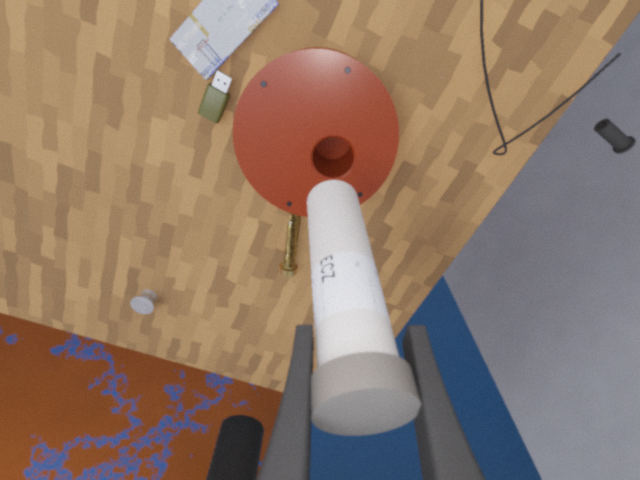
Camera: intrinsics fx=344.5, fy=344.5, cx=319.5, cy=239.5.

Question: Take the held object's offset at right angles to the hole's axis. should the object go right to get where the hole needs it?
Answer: yes
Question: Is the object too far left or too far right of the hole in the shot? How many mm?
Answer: Left, 1 mm
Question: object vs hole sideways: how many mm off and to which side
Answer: 1 mm, left
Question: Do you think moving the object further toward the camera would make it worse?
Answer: Yes
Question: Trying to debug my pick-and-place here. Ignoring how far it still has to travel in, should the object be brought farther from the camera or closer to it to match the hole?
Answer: Farther
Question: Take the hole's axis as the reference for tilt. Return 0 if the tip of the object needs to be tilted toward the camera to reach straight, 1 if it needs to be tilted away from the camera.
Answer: 1
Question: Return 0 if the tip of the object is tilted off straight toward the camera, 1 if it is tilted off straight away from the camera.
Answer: 0
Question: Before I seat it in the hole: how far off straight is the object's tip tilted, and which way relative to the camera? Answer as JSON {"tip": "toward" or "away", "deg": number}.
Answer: {"tip": "toward", "deg": 11}
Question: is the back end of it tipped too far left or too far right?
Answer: right
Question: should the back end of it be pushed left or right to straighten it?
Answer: left
